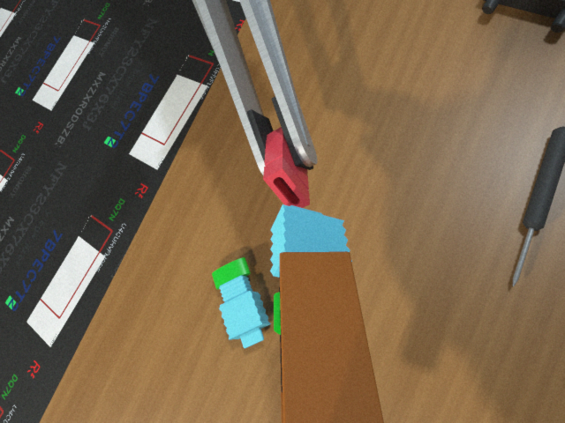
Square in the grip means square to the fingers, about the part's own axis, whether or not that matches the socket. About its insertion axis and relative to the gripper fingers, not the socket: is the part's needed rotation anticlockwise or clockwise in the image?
anticlockwise
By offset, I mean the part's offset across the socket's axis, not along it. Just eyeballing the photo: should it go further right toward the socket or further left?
It should go further left.
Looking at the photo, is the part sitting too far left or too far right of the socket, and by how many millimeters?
Too far right, 6.6 mm
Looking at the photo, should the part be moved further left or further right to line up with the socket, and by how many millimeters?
Further left, 6.6 mm
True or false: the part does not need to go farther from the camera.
True
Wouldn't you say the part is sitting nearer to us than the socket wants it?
No
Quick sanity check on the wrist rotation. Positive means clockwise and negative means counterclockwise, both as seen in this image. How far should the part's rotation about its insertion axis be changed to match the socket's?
37.2°
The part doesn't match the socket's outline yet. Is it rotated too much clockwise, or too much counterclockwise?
It's rotated too much counterclockwise.
